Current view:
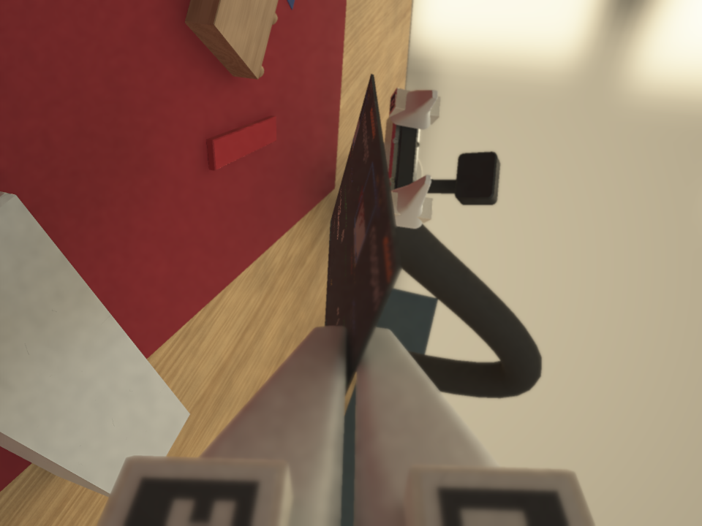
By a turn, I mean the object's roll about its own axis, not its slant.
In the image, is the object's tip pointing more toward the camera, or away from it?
away
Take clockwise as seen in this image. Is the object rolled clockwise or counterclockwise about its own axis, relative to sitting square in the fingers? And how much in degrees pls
clockwise, 14°
